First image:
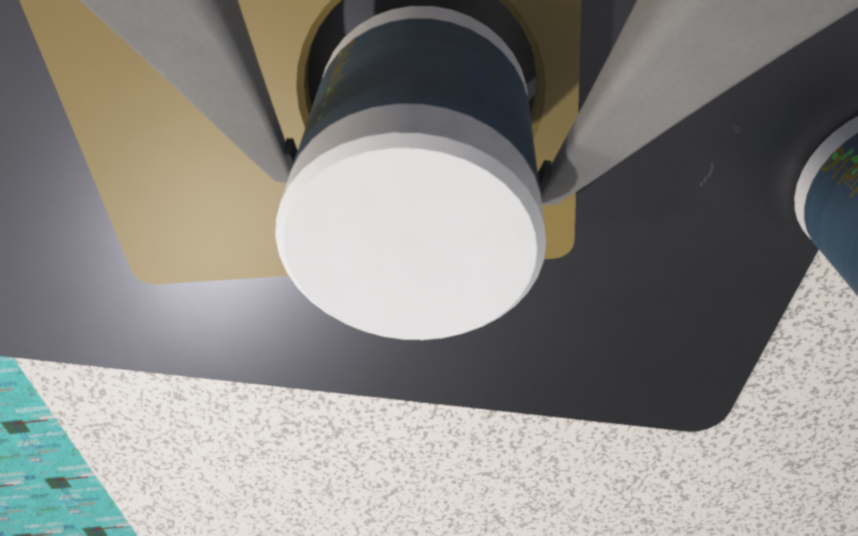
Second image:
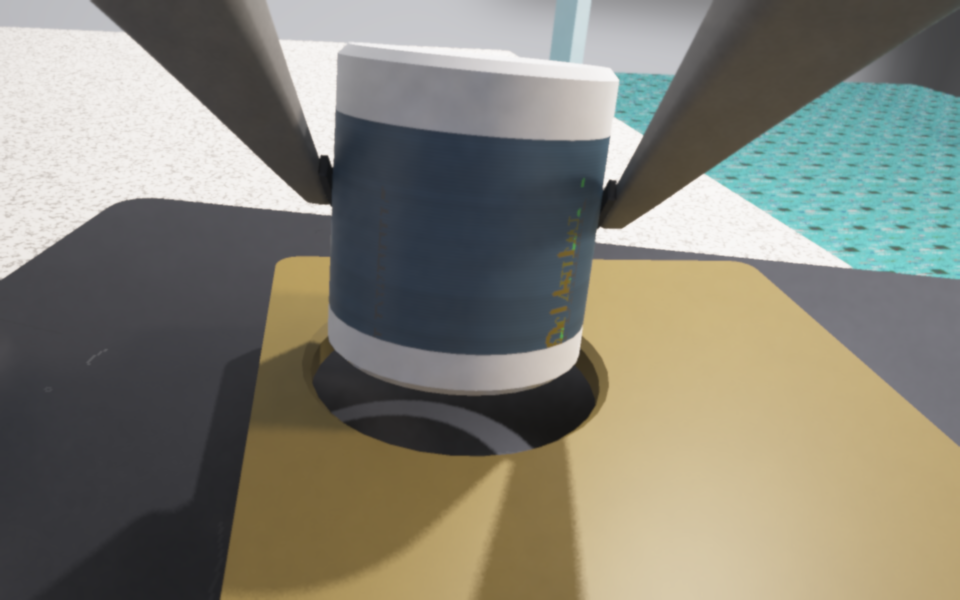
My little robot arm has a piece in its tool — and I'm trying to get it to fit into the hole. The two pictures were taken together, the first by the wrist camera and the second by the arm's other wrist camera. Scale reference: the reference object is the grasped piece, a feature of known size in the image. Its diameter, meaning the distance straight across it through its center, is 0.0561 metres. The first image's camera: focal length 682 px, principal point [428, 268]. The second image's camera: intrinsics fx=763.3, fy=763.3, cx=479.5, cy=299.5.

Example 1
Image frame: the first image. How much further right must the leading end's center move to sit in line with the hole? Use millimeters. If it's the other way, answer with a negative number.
-1
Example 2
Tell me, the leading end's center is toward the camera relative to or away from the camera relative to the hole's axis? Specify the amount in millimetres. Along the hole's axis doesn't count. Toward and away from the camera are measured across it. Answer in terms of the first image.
0 mm
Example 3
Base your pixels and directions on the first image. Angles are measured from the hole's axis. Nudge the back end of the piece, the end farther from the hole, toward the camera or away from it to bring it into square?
Toward the camera
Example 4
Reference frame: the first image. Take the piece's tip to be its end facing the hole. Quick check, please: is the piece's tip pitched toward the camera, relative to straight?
Yes
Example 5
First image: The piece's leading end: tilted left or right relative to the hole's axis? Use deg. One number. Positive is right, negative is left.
0
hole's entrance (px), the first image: [420, 97]
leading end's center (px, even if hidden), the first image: [424, 104]
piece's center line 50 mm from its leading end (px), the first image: [413, 218]
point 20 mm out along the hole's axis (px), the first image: [418, 126]
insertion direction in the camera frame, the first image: [0.02, -0.57, 0.82]
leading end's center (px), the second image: [453, 344]
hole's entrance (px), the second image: [457, 359]
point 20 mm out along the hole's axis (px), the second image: [464, 280]
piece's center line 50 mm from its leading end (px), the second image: [474, 118]
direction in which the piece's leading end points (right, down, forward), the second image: [-0.09, 0.94, 0.32]
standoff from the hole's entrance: 4 mm
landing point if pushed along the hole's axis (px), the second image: [452, 358]
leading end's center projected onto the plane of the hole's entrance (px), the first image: [424, 99]
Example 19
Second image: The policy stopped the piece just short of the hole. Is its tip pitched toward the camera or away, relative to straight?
Its tip is pitched toward the camera.
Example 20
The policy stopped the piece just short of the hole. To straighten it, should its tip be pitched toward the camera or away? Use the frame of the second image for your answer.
Its tip should be pitched away from the camera.
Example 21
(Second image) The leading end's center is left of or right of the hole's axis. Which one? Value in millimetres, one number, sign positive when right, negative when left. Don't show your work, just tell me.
-1
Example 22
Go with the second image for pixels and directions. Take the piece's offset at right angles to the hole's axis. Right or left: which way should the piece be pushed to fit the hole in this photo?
It should be pushed to the right.
